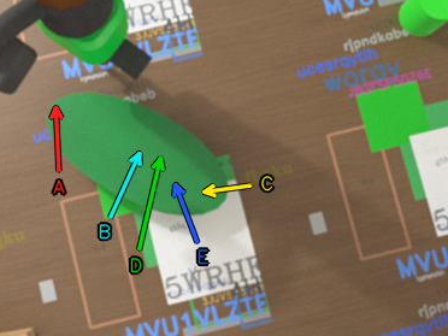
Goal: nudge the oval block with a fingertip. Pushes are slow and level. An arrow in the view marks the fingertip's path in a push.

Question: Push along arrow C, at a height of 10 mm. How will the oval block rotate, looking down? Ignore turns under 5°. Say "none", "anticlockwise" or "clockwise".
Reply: clockwise
